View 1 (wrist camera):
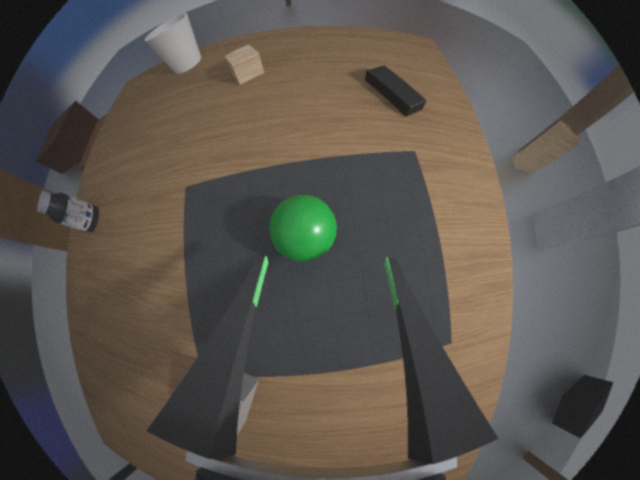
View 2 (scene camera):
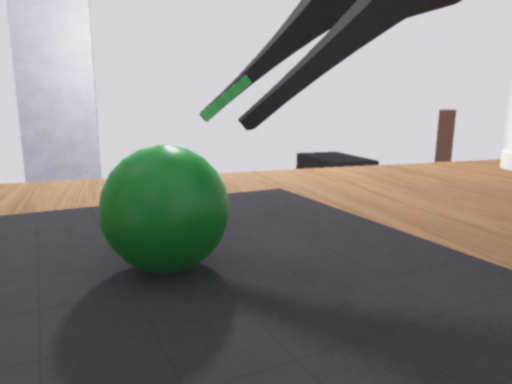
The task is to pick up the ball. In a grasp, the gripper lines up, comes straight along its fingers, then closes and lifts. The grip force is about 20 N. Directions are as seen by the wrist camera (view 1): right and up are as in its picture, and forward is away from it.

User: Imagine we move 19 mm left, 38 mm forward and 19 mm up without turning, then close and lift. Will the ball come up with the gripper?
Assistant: Yes.

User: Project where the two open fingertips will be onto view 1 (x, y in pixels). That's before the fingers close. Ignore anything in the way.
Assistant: (256, 232) and (348, 233)

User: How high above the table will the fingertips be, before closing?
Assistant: 28 mm
